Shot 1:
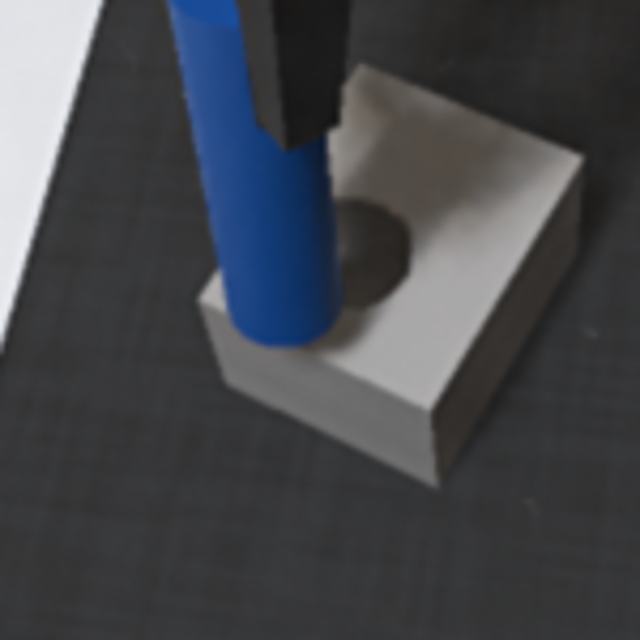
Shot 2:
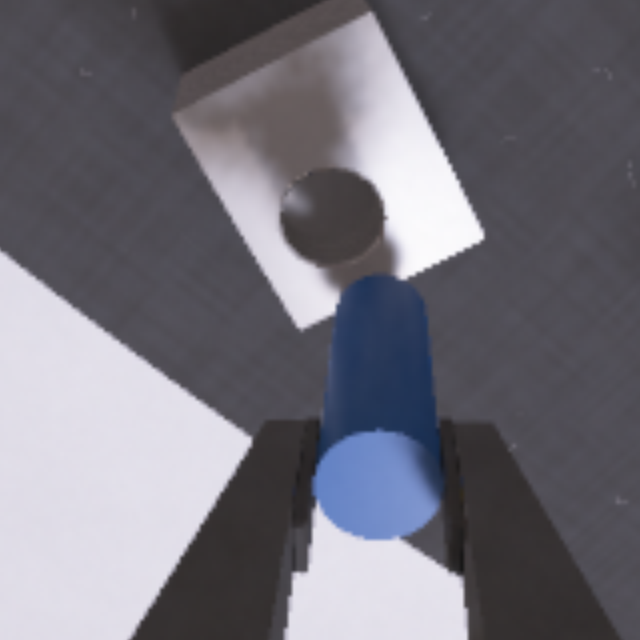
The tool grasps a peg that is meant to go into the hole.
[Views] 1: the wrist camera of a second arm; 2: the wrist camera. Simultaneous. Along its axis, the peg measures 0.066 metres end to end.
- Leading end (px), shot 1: [285, 301]
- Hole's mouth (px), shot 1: [349, 252]
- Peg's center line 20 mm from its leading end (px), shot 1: [273, 217]
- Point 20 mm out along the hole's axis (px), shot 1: [339, 187]
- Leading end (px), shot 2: [380, 317]
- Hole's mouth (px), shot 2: [332, 218]
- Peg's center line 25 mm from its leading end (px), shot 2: [380, 369]
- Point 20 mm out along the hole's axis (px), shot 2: [340, 259]
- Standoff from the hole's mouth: 13 mm
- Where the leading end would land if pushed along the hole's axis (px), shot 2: [373, 289]
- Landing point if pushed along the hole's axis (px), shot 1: [294, 339]

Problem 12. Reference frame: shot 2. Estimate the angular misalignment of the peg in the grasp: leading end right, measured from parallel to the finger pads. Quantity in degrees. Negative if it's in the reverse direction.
0

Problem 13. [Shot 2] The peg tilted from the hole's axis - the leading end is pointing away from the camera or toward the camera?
Away

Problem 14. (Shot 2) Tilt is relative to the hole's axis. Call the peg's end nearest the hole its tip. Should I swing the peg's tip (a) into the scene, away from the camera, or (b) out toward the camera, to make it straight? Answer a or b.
b

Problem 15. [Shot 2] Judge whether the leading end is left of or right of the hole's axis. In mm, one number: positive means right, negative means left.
5

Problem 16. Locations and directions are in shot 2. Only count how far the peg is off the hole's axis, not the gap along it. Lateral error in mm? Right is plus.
5 mm

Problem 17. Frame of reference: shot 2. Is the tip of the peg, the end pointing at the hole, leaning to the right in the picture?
Yes

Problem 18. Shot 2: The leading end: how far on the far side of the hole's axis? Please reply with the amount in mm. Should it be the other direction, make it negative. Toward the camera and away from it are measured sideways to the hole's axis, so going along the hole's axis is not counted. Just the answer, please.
18

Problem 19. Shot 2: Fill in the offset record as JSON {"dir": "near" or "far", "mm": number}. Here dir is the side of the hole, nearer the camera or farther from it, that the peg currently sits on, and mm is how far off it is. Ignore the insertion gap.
{"dir": "far", "mm": 18}
